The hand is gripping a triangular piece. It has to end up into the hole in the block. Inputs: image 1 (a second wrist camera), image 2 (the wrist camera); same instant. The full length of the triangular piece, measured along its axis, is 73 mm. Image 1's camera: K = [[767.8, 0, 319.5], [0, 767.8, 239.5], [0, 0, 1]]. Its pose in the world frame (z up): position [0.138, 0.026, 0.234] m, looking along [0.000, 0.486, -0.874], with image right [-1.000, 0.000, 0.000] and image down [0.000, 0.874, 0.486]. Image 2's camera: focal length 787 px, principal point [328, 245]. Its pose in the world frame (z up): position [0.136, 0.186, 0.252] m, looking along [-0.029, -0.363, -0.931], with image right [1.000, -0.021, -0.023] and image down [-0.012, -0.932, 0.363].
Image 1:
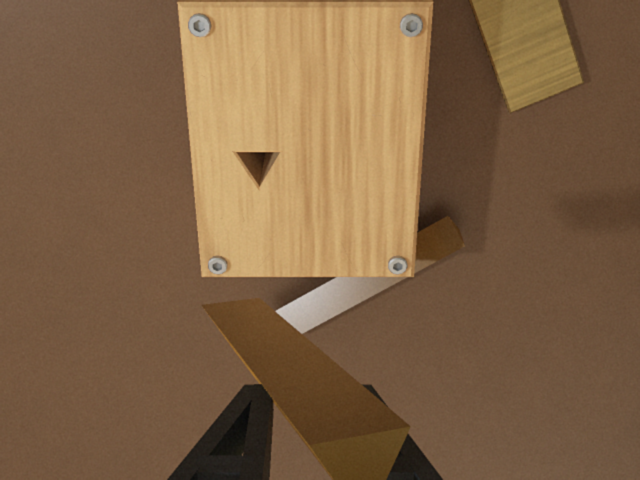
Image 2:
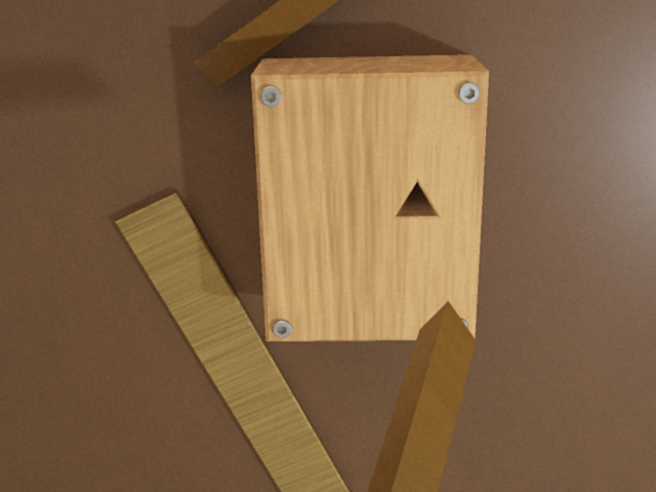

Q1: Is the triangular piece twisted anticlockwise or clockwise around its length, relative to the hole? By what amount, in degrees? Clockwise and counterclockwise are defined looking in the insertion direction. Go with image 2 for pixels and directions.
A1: 0°

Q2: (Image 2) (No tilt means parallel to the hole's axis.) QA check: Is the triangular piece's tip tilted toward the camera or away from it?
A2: The tip is tilted 17° toward the camera.

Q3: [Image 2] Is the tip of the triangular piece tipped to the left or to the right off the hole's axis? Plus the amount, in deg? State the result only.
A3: 23° right

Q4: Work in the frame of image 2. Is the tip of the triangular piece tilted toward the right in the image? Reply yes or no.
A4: yes
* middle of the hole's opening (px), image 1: [258, 164]
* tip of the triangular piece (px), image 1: [231, 317]
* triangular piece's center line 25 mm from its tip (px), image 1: [260, 350]
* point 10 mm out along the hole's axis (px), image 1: [256, 179]
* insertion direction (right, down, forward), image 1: [0.00, -0.49, 0.87]
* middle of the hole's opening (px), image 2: [416, 205]
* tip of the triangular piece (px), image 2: [447, 323]
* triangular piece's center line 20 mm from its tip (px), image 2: [424, 401]
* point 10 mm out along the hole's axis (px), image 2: [419, 216]
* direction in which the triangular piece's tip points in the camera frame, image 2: [0.31, -0.65, 0.69]
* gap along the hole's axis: 75.3 mm
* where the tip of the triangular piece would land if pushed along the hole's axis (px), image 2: [416, 205]
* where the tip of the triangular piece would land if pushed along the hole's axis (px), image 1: [258, 164]
